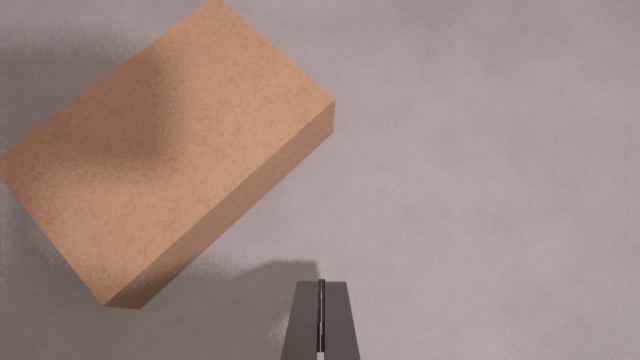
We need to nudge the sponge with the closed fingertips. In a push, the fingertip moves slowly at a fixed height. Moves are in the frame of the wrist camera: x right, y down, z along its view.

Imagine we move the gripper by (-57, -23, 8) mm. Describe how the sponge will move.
It slides, and turns clockwise by about 20° (seen from above).

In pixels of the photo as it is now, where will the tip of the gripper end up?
(152, 218)

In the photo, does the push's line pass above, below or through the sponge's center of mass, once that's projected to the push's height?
Below it
